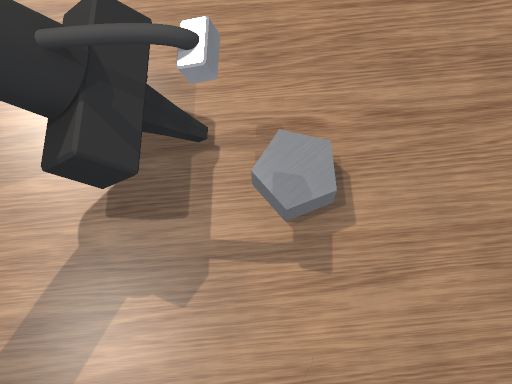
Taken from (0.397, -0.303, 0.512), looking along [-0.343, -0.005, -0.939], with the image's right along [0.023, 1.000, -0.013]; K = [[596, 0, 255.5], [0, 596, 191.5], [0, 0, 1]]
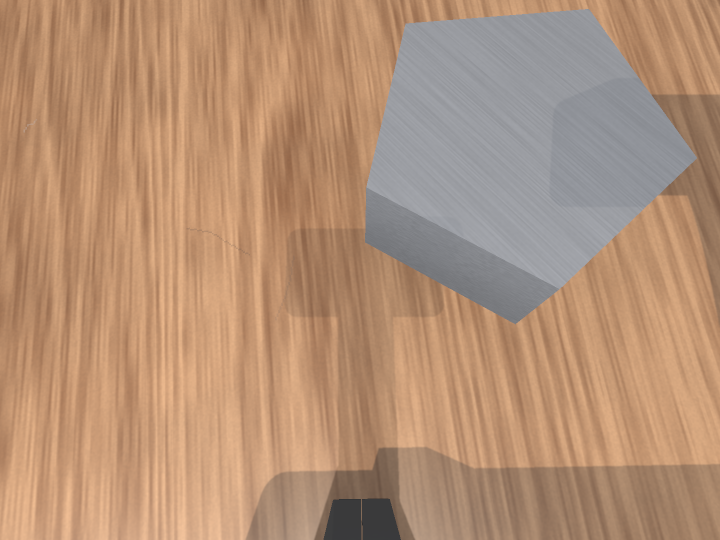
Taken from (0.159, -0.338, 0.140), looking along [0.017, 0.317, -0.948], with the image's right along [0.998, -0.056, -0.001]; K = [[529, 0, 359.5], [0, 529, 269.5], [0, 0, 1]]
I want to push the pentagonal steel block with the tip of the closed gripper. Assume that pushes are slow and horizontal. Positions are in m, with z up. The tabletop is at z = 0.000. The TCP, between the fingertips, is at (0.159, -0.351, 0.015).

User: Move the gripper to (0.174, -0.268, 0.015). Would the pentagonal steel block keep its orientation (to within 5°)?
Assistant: No

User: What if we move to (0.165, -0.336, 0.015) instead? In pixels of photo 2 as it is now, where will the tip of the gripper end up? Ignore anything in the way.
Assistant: (386, 437)

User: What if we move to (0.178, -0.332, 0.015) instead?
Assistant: (440, 417)

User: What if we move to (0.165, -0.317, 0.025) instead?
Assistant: (381, 343)
